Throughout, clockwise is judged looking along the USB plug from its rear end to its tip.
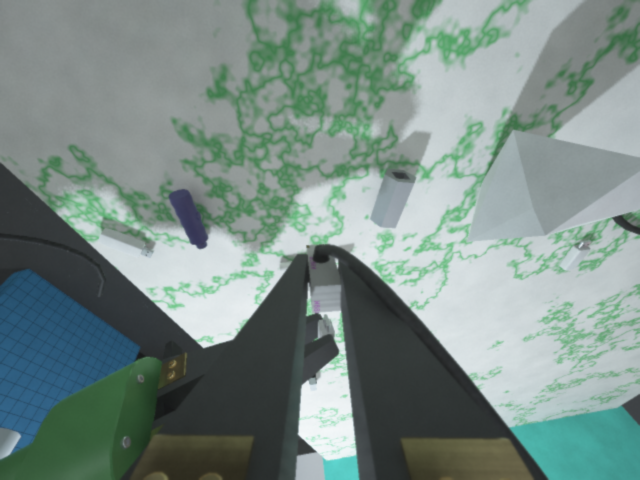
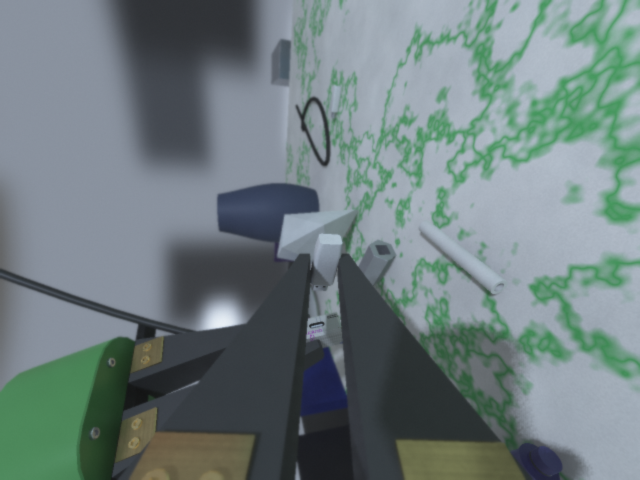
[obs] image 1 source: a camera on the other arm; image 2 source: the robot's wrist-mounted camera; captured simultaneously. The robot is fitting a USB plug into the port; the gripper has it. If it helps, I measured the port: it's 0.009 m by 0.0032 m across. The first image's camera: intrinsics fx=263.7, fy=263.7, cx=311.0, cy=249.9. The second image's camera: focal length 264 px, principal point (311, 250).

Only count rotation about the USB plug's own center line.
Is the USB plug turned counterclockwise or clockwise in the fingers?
counterclockwise
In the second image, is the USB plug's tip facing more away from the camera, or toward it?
away
